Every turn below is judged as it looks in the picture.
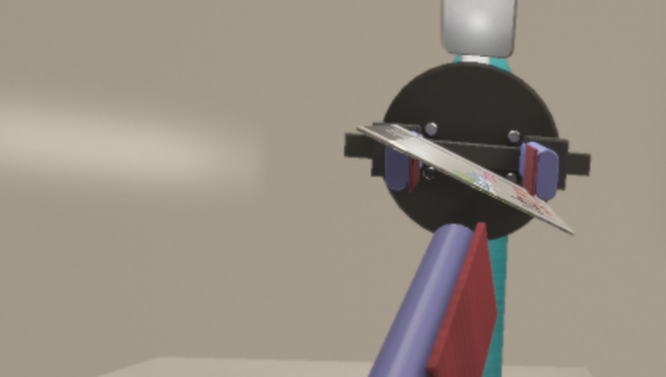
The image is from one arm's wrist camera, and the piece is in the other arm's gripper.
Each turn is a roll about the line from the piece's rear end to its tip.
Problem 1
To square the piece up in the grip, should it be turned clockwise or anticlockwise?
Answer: Anticlockwise
